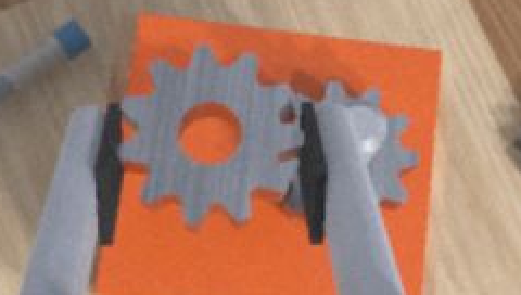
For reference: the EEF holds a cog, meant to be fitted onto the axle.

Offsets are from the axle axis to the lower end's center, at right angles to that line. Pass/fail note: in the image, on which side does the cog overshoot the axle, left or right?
Left
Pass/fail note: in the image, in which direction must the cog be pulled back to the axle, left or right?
Right
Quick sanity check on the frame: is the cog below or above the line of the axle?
Below
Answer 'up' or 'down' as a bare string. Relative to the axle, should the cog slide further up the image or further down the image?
up
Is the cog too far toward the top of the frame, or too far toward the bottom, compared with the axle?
Too far toward the bottom
